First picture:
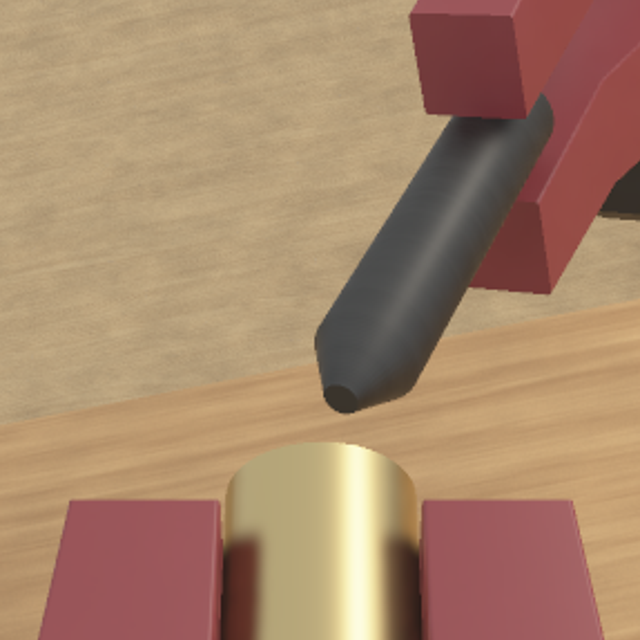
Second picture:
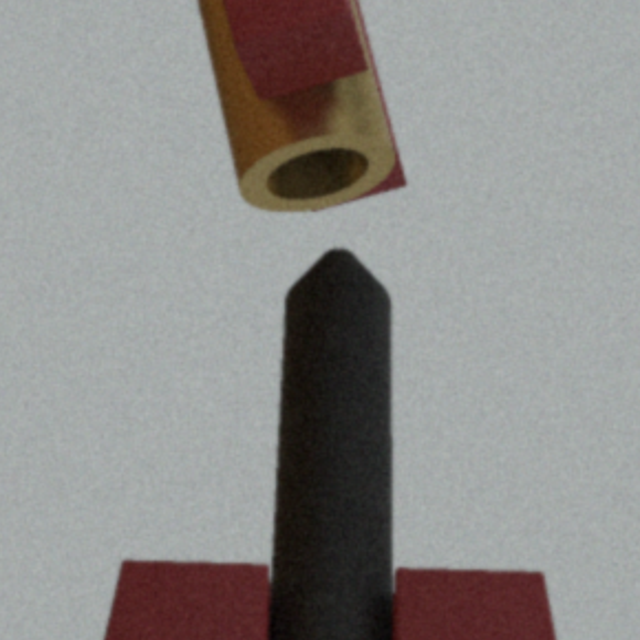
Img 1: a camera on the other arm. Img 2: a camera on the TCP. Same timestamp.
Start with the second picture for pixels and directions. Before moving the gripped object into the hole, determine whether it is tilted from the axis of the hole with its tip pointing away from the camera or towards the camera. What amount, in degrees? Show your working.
If it were straight, the gripped object would be seen about 67° from end-on
It's seen about 46° from end-on
Its tail end leans 67 - 46 = 21° towards the camera, so its tip points away from the camera
So: away, 21 degrees
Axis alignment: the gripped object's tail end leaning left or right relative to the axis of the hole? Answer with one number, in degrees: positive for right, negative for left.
-11
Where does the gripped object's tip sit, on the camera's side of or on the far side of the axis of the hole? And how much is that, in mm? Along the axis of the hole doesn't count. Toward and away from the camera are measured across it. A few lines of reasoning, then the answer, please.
The second picture: tip at (338,259), hole at (317,174)
The first picture: tip at (340,399), hole at (321,500)
Let g be the gap along the axis, d the offset away from the second picture's camera, and s the offset to the right in the second picture
s ≈ 0.1 mm
In the second picture it looks 7.0 mm out along the axis: 0.9 g + 0.44 d = 7.0
In the first picture it looks 1.4 mm across the axis (right is positive): -1.0 d - 0.08 s = 1.4
Solving: g = 8.5 mm, d = -1.4 mm
So: camera's side, 1.4 mm
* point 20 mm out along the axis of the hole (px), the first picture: (321,281)
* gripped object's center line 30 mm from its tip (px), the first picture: (472,175)
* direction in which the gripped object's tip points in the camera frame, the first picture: [-0.38, 0.52, -0.76]
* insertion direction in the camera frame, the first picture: [0.00, 0.69, -0.72]
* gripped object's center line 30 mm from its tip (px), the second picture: (332,570)
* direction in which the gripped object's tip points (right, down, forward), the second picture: [0.04, -0.71, 0.70]
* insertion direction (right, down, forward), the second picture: [-0.20, -0.89, 0.41]
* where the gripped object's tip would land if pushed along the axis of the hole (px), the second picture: (316,166)
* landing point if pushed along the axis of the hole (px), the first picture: (341,498)
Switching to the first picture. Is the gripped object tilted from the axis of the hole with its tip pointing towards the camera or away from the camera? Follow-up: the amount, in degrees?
towards, 10 degrees
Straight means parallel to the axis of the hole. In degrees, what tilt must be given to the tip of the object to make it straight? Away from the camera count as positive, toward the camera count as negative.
+10°
